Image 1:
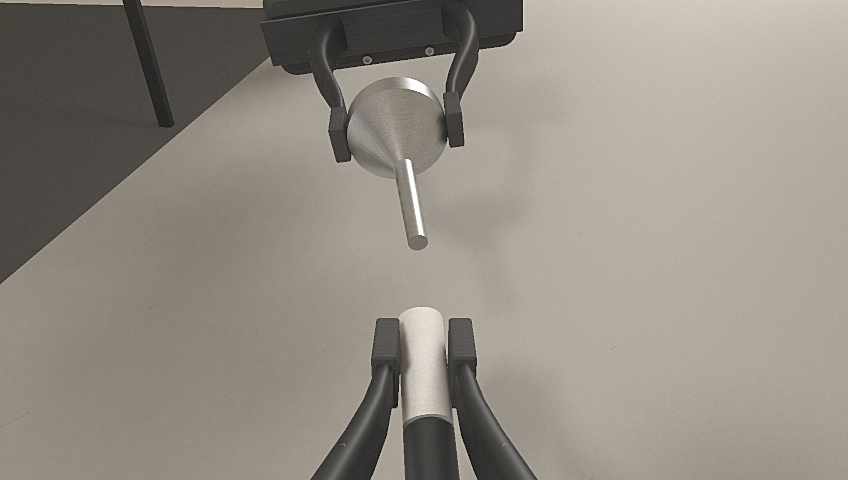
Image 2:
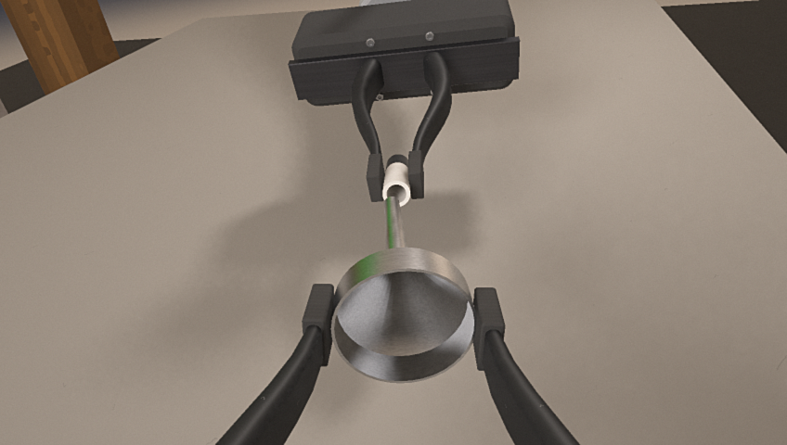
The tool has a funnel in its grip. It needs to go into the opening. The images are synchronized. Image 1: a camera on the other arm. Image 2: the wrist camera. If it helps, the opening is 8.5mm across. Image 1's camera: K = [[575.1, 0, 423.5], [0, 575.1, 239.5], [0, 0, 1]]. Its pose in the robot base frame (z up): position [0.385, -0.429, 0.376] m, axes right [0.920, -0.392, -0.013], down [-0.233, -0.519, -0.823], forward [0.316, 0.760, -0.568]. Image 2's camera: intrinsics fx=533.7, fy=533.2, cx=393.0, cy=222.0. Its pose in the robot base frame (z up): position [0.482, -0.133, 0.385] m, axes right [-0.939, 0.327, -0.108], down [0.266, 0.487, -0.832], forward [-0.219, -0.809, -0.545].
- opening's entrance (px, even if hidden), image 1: [420, 320]
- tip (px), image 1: [417, 242]
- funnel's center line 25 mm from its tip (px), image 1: [408, 194]
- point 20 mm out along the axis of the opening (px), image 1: [415, 263]
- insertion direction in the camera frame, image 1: [0.07, 0.73, -0.68]
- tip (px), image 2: [391, 203]
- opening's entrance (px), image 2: [396, 193]
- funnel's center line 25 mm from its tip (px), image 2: [395, 235]
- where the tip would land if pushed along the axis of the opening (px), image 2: [393, 184]
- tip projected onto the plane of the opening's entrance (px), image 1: [423, 310]
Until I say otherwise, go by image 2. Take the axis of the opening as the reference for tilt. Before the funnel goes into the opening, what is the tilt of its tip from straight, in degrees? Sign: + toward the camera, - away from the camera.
+7°
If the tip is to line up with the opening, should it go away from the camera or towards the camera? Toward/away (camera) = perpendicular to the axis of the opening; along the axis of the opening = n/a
away
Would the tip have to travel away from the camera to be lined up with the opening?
yes
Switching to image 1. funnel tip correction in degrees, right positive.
-4
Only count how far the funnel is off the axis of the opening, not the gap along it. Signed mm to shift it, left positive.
1.1 mm
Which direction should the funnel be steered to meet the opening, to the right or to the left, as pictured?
It should be steered to the left.
